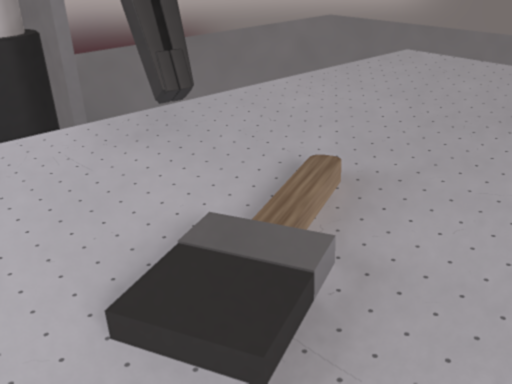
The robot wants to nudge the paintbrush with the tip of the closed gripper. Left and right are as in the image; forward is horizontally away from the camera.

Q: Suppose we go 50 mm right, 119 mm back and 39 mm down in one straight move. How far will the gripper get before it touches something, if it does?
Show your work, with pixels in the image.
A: Path of the gripper's tip: (175, 96) to (291, 311)
Height above the table: 51 mm to 12 mm
After 114 mm, a finger hits the paintbrush at (266, 260).
Answer: About 114 mm
